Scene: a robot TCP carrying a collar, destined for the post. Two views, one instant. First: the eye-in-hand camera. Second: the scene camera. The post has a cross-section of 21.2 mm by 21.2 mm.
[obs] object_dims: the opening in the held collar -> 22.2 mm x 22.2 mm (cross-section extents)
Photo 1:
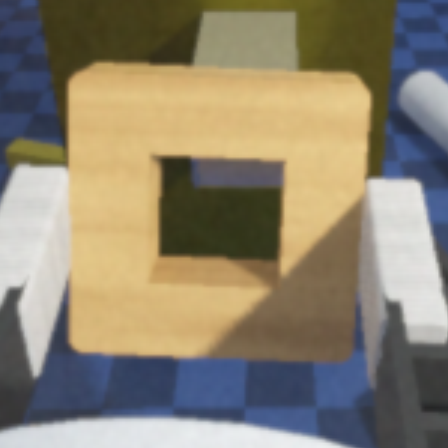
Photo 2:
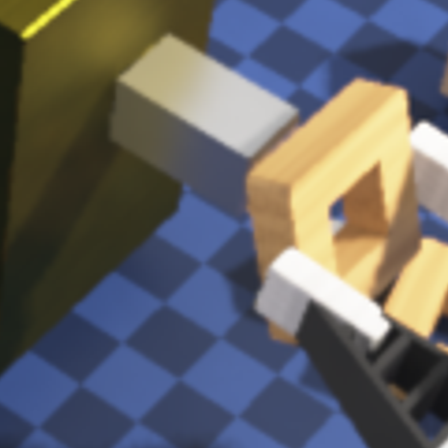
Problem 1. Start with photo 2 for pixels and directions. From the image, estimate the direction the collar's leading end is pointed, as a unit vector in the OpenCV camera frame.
[-0.72, -0.25, 0.65]
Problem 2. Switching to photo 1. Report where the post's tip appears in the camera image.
(243, 148)
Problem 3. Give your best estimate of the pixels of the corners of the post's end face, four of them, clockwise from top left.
(194, 108), (290, 108), (289, 185), (200, 185)
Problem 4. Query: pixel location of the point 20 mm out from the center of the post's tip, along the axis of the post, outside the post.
(239, 212)
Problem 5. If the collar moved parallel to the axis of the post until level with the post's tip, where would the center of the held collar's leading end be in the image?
(225, 153)
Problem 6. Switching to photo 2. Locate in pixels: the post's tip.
(273, 167)
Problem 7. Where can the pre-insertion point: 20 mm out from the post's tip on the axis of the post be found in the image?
(340, 207)
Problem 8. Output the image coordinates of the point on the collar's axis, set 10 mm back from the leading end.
(349, 218)
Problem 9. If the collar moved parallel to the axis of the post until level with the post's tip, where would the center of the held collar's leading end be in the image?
(263, 178)
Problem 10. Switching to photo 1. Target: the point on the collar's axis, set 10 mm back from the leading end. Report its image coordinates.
(216, 217)
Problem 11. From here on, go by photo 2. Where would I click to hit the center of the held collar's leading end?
(314, 209)
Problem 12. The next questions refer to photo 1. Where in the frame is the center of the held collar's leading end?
(220, 200)
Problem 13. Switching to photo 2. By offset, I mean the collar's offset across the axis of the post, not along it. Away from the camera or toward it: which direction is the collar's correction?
Away from the camera.
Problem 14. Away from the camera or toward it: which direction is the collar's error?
Toward the camera.
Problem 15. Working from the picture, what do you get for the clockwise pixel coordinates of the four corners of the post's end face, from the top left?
(256, 162), (299, 121), (288, 171), (246, 212)
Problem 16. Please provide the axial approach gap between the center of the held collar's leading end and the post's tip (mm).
15.0
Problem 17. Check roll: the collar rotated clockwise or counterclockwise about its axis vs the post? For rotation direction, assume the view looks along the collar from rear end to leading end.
clockwise
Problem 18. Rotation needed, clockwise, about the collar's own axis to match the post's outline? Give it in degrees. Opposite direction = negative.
-3
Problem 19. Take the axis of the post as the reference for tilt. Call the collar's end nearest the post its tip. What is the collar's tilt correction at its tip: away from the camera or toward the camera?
The tip needs 16° toward the camera.
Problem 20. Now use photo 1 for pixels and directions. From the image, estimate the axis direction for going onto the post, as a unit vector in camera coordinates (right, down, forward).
[0.01, -0.53, 0.85]
